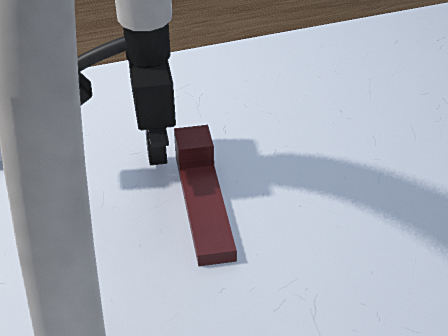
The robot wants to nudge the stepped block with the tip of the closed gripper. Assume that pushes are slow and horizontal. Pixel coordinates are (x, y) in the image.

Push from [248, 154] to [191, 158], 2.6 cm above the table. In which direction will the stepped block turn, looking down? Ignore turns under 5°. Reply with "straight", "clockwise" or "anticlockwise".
anticlockwise

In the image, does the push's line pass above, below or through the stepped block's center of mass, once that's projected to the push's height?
Above it

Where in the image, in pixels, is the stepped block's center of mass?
[200, 184]

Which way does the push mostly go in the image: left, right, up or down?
left
